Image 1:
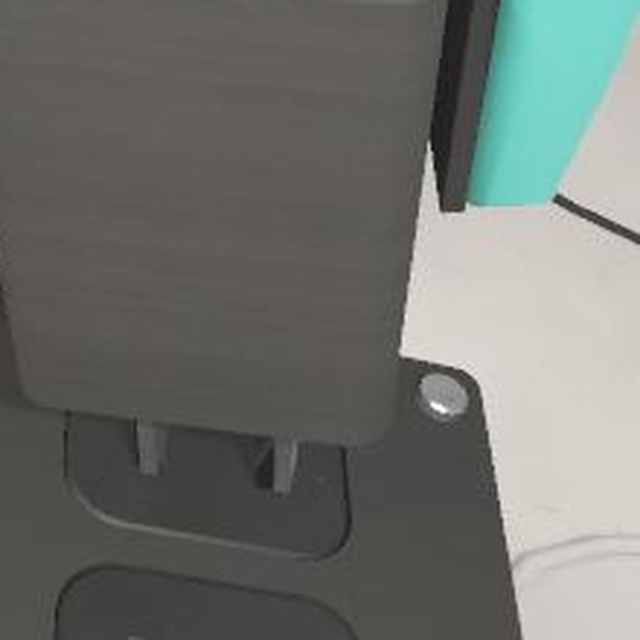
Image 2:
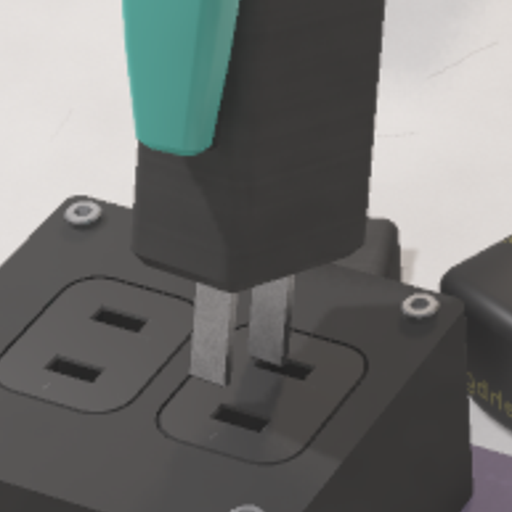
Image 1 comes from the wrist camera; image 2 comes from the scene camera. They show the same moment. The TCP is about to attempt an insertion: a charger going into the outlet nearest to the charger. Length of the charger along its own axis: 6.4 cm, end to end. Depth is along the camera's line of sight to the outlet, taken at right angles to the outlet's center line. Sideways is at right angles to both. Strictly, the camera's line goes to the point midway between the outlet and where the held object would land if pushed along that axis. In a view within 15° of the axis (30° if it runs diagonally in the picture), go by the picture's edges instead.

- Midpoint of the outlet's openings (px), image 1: (210, 444)
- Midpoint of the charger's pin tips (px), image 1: (220, 458)
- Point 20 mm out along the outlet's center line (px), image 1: (283, 311)
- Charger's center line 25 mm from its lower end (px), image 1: (217, 281)
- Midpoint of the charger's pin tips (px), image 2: (238, 371)
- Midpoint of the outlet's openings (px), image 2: (263, 391)
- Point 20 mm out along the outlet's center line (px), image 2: (253, 280)
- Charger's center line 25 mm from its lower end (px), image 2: (251, 205)
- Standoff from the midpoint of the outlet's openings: 2.6 mm
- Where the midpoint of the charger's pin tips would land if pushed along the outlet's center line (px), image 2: (240, 385)
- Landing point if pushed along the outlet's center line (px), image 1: (211, 474)

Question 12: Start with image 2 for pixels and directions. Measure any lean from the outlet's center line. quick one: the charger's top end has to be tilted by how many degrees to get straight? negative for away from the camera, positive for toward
+18°

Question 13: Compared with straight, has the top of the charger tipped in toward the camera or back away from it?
It has tipped 18 degrees back away from the camera.

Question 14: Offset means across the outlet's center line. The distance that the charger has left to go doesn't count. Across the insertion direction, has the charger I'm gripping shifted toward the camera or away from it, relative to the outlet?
It has shifted away from the camera.

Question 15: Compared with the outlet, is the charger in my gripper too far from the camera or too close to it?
It's too far from the camera.

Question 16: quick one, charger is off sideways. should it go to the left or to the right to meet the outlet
to the right

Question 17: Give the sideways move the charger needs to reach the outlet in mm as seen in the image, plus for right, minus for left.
+3.2 mm

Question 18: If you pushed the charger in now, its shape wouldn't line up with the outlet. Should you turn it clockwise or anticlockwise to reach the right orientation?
Turn it anticlockwise.

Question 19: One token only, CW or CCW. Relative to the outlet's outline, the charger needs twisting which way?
CCW

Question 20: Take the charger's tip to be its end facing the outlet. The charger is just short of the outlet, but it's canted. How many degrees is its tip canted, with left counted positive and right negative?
+9°

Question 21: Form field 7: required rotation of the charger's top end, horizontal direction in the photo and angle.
Left, 9°

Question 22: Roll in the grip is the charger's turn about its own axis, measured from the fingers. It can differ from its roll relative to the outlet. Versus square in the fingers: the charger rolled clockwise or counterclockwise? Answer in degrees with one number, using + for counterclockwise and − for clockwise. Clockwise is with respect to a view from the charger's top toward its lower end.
-11
